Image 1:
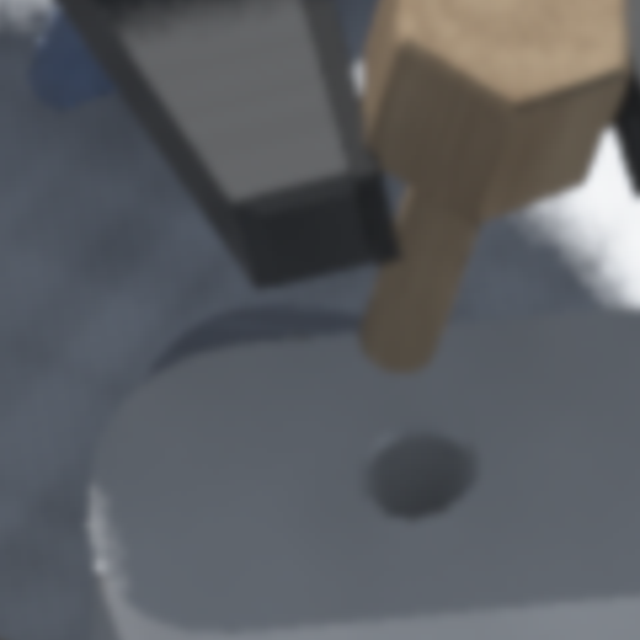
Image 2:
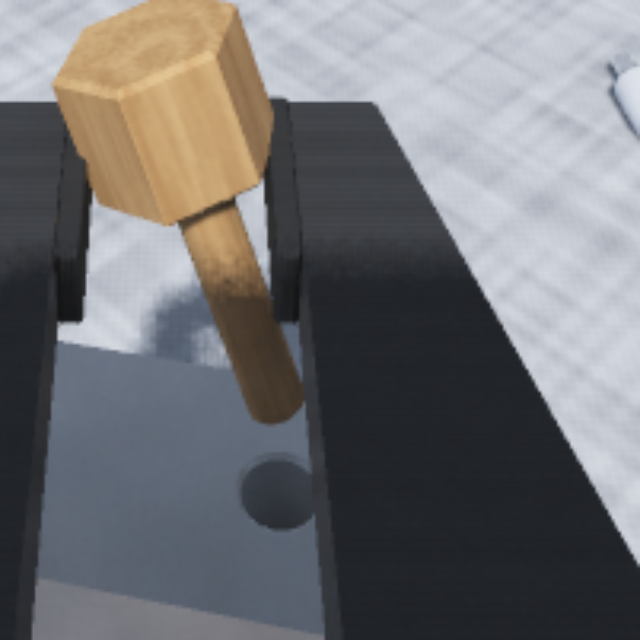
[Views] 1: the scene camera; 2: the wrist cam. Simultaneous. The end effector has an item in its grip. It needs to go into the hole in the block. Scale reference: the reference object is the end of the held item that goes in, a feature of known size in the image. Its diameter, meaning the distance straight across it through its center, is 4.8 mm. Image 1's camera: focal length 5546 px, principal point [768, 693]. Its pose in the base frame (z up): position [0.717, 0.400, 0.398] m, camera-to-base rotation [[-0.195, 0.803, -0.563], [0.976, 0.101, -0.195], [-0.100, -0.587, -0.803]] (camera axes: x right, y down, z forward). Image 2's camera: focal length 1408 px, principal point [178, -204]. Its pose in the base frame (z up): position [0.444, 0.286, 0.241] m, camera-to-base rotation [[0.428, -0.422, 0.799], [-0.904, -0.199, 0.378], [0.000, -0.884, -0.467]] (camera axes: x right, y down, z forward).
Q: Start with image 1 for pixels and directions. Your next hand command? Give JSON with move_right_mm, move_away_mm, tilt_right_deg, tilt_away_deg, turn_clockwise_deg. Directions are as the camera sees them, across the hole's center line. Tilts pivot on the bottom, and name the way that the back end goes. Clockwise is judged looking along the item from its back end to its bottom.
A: {"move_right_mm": -0.5, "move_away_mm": -0.6, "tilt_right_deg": -18, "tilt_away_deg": 10, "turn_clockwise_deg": 0}
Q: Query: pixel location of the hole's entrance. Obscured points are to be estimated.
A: [417, 470]
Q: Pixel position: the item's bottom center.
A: [396, 344]
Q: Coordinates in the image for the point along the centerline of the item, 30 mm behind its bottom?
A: [499, 48]
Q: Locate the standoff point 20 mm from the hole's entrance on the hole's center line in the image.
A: [366, 259]
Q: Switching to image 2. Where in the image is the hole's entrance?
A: [280, 490]
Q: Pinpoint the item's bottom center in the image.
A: [278, 405]
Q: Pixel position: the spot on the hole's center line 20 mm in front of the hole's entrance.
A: [288, 322]
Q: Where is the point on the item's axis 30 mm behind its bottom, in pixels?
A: [161, 89]
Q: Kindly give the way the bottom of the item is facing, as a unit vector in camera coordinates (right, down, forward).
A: [0.31, 0.91, 0.28]
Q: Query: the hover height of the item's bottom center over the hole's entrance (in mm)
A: 11 mm
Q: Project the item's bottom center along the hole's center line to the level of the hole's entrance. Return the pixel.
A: [274, 497]
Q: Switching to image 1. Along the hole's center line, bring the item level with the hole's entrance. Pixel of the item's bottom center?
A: [424, 461]
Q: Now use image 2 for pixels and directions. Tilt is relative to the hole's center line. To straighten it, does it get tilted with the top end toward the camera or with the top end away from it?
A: Top toward
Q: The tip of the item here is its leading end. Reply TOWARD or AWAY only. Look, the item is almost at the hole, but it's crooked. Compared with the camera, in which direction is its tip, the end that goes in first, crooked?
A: TOWARD
